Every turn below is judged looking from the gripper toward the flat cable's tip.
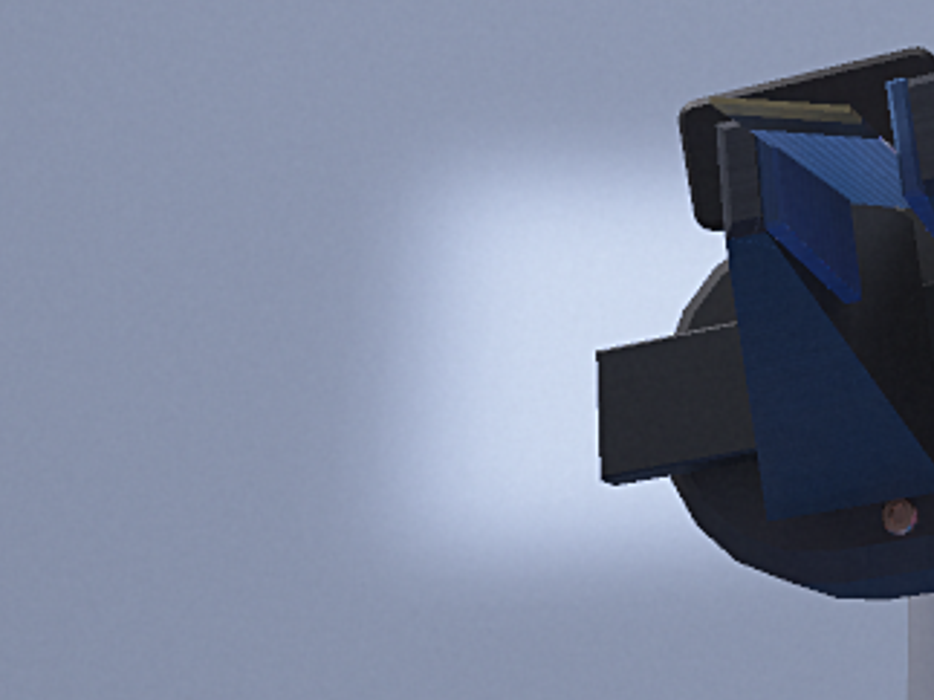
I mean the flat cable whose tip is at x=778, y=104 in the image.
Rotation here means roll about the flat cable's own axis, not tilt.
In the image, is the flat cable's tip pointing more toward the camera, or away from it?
toward
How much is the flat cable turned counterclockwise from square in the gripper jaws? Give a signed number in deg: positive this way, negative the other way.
17
